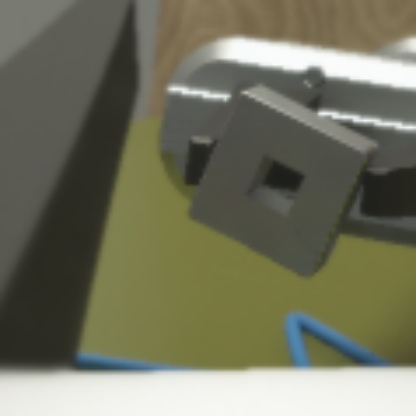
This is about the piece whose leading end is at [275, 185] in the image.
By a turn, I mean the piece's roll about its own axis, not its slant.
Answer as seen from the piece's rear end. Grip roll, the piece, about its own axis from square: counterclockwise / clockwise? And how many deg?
counterclockwise, 17°

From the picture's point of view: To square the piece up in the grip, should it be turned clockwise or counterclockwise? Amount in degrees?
counterclockwise, 17°

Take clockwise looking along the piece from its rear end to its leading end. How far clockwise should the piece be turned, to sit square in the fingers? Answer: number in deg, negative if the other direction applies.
17
